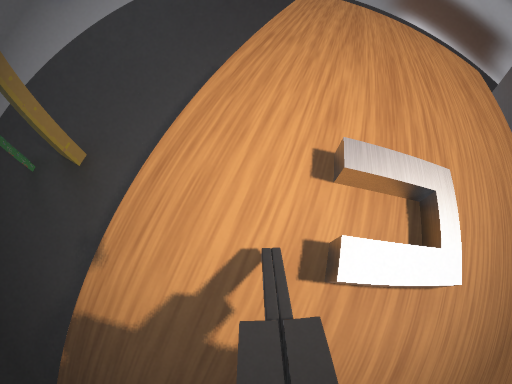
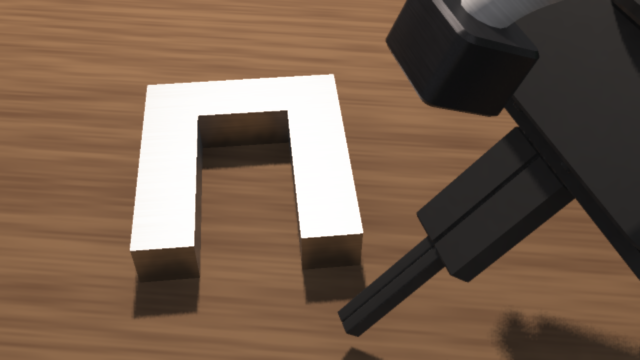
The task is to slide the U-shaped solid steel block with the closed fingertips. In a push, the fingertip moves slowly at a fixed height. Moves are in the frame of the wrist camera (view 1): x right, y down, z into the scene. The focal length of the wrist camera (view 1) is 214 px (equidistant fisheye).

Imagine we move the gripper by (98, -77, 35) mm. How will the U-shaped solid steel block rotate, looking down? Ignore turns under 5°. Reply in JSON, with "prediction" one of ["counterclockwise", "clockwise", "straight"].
{"prediction": "clockwise"}

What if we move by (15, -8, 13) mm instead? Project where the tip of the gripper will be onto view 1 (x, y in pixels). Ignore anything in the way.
(291, 236)

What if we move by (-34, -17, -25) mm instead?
(207, 234)

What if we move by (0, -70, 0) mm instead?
(271, 142)

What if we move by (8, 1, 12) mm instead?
(280, 248)
